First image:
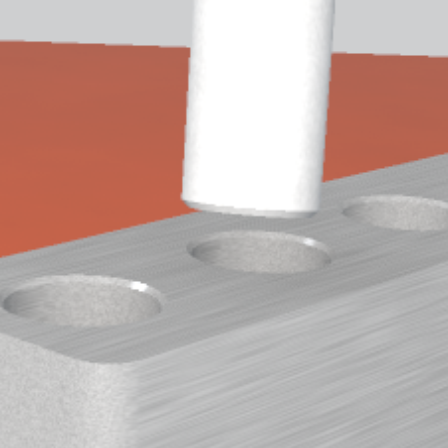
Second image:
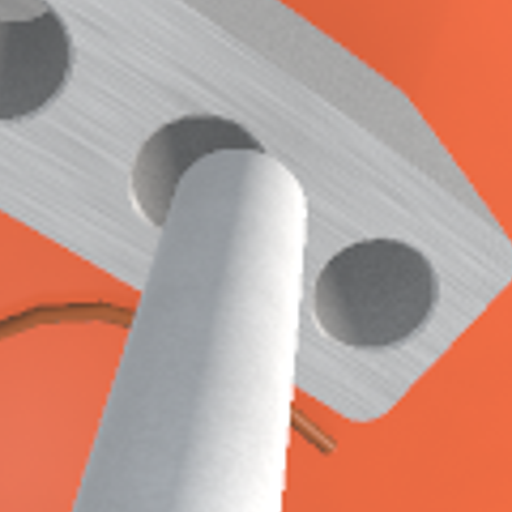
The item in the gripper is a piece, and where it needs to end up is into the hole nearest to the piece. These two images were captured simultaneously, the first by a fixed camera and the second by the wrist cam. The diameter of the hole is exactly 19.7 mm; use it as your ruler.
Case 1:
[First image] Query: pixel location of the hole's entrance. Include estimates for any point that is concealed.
[261, 251]
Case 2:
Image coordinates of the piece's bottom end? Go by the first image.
[250, 211]
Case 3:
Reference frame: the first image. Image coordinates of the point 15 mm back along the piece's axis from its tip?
[257, 100]
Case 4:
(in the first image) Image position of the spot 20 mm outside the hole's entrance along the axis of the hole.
[267, 110]
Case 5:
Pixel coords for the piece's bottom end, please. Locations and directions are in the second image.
[240, 207]
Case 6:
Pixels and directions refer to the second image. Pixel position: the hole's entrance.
[199, 180]
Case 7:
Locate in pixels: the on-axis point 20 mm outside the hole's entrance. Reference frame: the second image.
[213, 238]
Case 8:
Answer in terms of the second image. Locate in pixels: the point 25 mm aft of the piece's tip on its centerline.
[224, 286]
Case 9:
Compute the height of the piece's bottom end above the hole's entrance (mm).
6.9
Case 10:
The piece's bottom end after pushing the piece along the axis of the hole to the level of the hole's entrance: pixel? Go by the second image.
[234, 188]
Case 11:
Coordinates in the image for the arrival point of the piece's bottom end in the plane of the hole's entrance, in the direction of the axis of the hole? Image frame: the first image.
[248, 260]
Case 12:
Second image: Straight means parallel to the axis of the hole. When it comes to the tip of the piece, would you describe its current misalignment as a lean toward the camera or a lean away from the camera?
Away
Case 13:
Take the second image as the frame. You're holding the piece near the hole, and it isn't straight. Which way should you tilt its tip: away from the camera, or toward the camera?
toward
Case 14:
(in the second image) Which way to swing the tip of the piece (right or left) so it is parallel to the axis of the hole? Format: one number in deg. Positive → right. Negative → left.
-11
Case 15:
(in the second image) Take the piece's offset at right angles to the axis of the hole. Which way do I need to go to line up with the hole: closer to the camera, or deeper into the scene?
Closer to the camera.
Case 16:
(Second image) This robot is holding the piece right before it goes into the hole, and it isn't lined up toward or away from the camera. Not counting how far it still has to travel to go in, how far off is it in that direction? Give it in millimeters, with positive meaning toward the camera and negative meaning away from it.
-2.7 mm
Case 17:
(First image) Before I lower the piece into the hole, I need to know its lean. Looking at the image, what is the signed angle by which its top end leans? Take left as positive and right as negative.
-2°
